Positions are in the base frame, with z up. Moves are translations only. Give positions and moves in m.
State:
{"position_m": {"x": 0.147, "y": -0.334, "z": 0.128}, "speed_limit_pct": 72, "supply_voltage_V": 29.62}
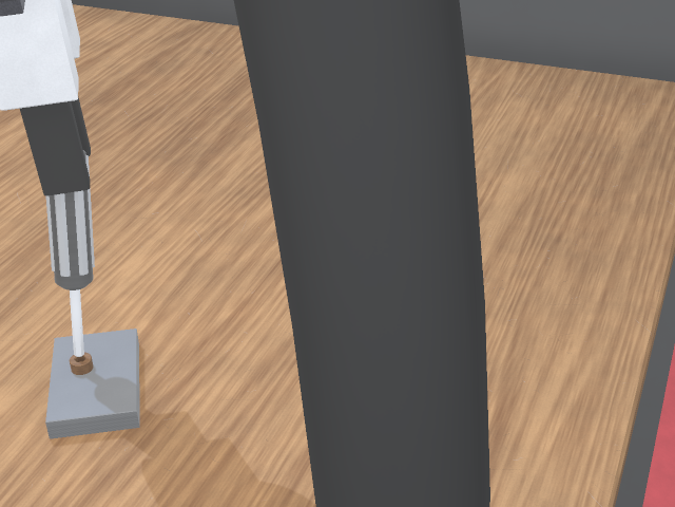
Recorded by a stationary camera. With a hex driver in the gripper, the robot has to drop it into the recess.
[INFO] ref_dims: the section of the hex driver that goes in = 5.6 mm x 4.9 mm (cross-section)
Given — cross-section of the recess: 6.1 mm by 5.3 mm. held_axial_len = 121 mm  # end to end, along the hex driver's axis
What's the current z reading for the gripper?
0.128
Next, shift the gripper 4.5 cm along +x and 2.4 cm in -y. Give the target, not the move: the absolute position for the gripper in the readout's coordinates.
{"x": 0.192, "y": -0.358, "z": 0.128}
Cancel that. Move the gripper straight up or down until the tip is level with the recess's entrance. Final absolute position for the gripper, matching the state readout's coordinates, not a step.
{"x": 0.147, "y": -0.334, "z": 0.126}
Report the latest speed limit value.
72%
